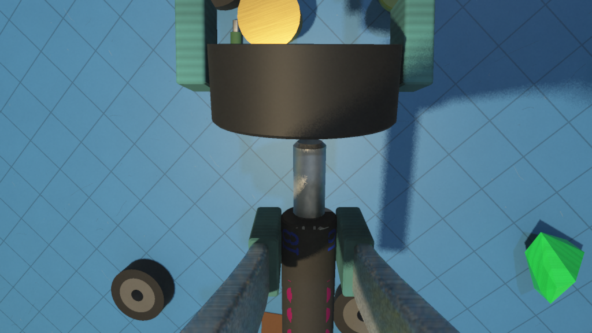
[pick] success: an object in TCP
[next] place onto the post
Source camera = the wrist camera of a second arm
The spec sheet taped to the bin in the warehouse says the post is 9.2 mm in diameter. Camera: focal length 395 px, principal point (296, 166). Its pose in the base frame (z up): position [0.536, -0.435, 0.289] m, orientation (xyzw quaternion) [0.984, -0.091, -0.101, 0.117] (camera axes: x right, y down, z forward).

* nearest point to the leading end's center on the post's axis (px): (310, 118)
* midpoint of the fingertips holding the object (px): (304, 88)
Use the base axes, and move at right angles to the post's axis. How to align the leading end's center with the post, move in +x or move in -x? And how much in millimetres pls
+x, 1.6 mm
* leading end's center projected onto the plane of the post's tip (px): (303, 141)
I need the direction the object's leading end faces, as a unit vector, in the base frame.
[-0.22, -0.97, -0.05]
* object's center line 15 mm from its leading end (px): (304, 62)
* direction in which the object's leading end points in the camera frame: [0.00, 0.95, 0.30]
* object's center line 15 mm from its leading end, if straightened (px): (304, 62)
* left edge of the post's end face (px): (297, 141)
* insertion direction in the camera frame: [0.00, 0.95, 0.30]
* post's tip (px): (309, 141)
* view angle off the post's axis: 76°
